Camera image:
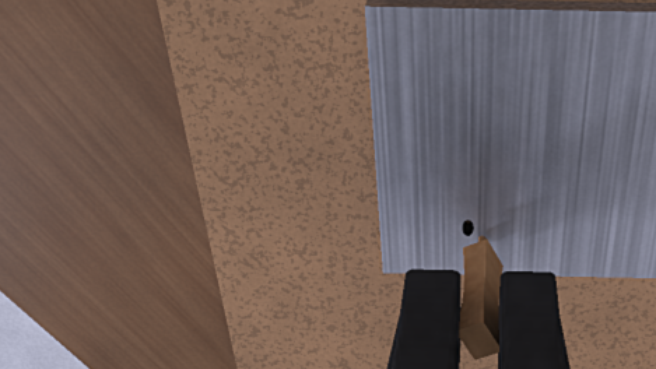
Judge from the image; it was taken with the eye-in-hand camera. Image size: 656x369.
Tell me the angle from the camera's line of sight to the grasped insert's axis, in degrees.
38
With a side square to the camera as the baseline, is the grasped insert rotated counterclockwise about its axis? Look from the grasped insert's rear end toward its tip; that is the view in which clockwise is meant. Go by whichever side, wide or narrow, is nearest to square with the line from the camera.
Yes
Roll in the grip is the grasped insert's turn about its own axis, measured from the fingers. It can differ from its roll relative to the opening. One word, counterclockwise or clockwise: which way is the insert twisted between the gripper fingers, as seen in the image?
counterclockwise
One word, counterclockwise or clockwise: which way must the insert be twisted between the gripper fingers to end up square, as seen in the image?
clockwise
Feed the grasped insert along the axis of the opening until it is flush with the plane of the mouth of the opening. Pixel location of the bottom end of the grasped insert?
(484, 238)
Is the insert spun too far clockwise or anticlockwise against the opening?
anticlockwise
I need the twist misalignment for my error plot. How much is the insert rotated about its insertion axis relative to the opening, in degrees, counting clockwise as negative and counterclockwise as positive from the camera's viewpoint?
27°
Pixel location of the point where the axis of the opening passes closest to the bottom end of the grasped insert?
(467, 231)
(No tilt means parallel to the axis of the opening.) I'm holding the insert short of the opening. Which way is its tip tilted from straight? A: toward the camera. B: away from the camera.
A
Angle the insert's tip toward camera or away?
away
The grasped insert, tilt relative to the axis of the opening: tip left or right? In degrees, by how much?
1° right
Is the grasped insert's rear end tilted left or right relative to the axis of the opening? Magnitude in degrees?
1° left
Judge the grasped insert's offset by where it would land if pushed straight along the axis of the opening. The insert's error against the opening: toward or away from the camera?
Away
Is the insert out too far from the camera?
Yes
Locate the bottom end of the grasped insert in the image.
(484, 241)
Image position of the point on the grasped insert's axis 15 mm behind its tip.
(481, 288)
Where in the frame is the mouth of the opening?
(467, 228)
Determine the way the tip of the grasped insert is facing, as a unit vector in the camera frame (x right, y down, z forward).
[0.03, -0.59, 0.81]
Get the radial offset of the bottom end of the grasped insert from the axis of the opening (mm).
4.3
